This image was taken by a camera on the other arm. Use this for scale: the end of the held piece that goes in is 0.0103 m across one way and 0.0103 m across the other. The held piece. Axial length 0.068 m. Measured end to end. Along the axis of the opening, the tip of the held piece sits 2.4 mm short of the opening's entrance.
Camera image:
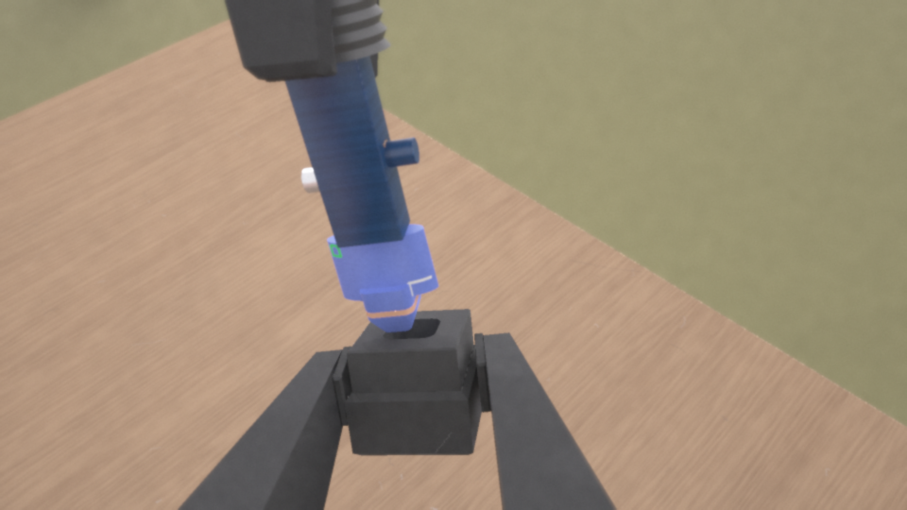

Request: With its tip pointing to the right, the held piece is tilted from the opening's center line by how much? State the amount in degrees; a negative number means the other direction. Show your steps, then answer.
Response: Tip at (399, 323)
50 mm back along its center line: (335, 93)
If it were straight, that would be at (368, 82)
The difference has a component of 32.3 px to the left
At about 5.44 px/mm, that's 32.3 / 5.44 = 5.9 mm
Its back end leans asin(5.9 / 50) = 7° that way, so its tip points to the right
Final answer: 7
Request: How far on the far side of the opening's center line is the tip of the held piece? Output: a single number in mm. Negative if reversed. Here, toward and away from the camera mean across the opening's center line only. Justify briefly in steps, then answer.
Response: Tip at (399, 323), opening at (412, 328)
Gap along the axis ≈ 2.4 mm
Pushed straight in, it lands at (401, 333)
Its miss has a component of 3.4 px nearer to the camera
Scale that way ≈ 1.66 px/mm
Offset = 3.4 / 1.66 = 2.0 mm
Final answer: -2.0
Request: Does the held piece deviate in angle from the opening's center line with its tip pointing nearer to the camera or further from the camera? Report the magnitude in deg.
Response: 13° further
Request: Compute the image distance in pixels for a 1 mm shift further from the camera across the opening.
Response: 1.6
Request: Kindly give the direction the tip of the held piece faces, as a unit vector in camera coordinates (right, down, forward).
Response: [0.19, 0.86, 0.47]
